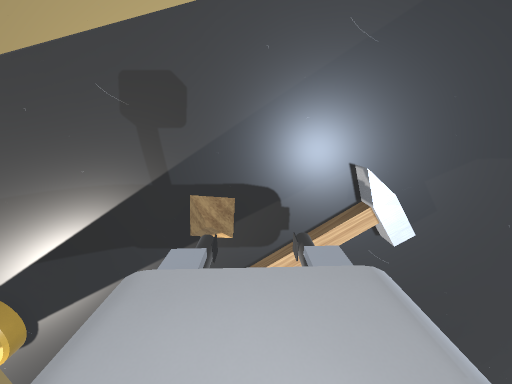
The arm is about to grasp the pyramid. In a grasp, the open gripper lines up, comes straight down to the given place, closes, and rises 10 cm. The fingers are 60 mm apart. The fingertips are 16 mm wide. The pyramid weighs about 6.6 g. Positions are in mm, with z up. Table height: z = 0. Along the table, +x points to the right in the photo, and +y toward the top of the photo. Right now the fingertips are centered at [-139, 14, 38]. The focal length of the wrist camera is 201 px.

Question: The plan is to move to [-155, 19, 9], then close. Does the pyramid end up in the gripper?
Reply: No

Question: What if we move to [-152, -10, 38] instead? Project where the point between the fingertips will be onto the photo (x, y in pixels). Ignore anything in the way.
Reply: [239, 268]

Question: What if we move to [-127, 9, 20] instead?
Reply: [268, 236]

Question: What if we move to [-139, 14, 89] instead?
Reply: [256, 289]
